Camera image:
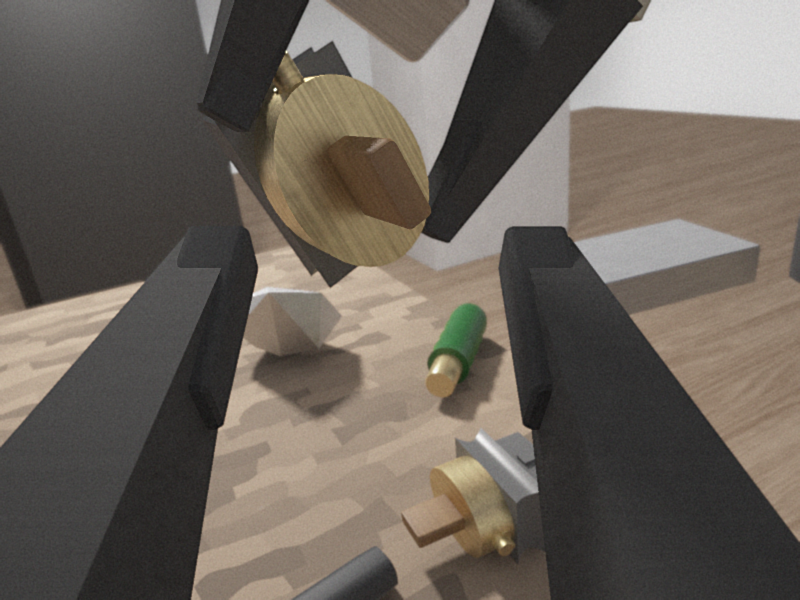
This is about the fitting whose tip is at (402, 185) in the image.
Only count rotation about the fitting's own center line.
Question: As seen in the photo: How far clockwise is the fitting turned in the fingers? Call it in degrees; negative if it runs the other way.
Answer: 29
